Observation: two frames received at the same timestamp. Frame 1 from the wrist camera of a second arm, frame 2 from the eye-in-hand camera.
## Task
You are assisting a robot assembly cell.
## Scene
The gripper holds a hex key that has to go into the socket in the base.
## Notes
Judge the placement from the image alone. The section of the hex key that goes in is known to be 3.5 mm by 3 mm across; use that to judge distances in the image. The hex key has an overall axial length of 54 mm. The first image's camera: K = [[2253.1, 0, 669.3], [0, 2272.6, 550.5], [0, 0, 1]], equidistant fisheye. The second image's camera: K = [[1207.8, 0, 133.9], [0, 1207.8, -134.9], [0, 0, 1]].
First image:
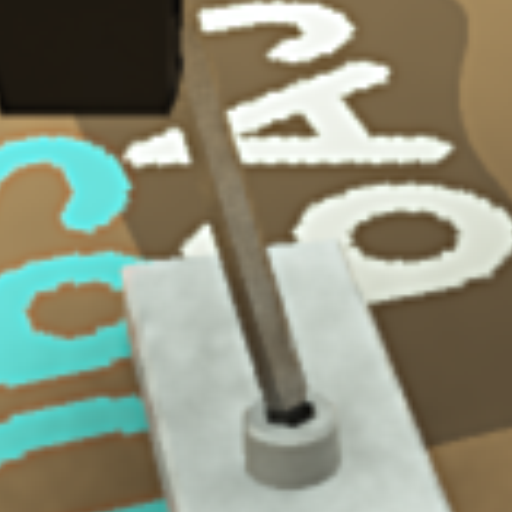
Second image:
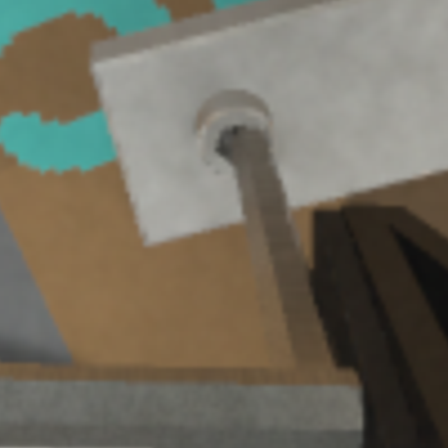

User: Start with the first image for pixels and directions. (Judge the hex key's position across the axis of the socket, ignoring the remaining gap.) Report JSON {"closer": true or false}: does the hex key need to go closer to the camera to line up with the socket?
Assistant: {"closer": true}
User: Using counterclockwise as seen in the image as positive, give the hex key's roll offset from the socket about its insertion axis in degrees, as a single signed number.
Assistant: -15
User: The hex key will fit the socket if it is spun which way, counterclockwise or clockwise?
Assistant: counterclockwise
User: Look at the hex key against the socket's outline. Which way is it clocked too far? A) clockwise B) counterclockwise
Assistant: A
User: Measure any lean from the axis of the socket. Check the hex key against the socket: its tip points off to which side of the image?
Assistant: Right
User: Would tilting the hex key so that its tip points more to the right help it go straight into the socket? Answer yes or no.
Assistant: no
